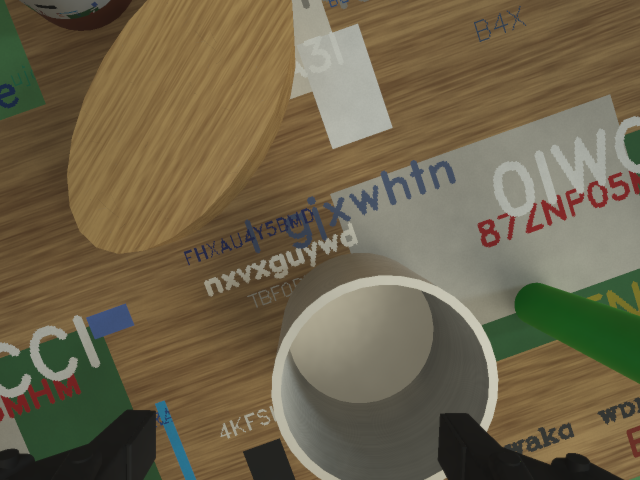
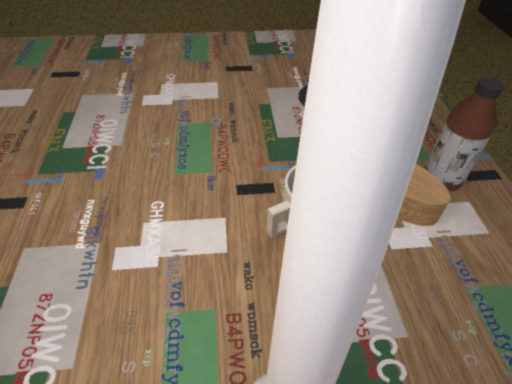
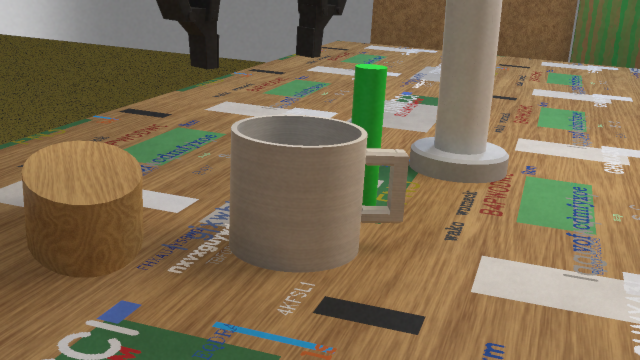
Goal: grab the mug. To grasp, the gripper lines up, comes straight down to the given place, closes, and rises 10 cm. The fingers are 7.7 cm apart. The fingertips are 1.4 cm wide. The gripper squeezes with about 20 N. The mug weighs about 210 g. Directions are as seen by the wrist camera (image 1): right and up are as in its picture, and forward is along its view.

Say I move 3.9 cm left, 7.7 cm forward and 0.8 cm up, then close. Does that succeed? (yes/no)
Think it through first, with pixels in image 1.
Open fingertips: [130, 339] and [306, 342]
Their height above the table: 4.4 cm
Way in: clear.
The fingers overlap it by 3.4 cm from their tips.
Width at the pads: 0.3 cm
Once gripped, the pads press on it head-on.
Weight: about 210 g
Center of mass: [376, 357], 4.5 cm horizontally from the middle of where it's gripped
The pads can hold that.
Answer: yes
